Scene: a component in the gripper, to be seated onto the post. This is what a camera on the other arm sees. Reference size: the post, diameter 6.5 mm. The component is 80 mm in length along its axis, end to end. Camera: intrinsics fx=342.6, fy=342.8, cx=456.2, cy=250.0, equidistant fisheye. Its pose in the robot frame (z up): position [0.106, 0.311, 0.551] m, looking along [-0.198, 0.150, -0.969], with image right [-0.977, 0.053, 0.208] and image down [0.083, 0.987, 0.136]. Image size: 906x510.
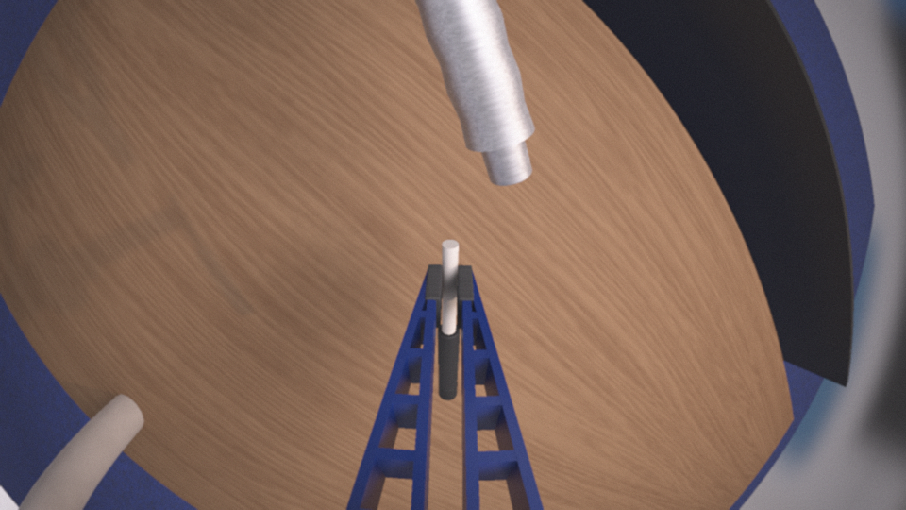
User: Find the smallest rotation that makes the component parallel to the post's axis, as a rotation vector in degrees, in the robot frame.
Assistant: [-1, -9, -18]
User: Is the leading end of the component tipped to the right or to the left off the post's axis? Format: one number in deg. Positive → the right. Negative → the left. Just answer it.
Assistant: 20
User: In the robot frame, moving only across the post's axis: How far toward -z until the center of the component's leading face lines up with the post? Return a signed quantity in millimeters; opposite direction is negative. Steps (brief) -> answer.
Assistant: Move to the right ≈ -18.3 mm, along [-0.96, 0.11, 0.26]
Move further from the camera ≈ 23.2 mm, along [-0.28, -0.42, -0.86]
z: -18.3 × 0.26 + 23.2 × -0.86 = -24.7 mm
Answer: 24.7
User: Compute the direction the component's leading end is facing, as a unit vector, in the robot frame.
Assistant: [-0.36, 0.85, -0.39]
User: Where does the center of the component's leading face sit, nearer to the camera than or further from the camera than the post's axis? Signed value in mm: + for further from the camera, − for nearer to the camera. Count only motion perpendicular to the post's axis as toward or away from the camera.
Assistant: -23.2
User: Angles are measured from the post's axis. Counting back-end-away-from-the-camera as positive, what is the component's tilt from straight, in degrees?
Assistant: -5 degrees
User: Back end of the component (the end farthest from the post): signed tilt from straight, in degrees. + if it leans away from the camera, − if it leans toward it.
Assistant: -5°
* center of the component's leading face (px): (511, 175)
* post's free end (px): (450, 244)
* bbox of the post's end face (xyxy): [442, 239, 458, 248]
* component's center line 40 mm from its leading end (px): (466, 33)
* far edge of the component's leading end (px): (509, 166)
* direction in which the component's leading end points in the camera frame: [0.32, 0.75, 0.58]
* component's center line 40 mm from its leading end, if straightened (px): (523, 27)
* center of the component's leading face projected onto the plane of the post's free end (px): (498, 285)
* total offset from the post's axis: 29.5 mm
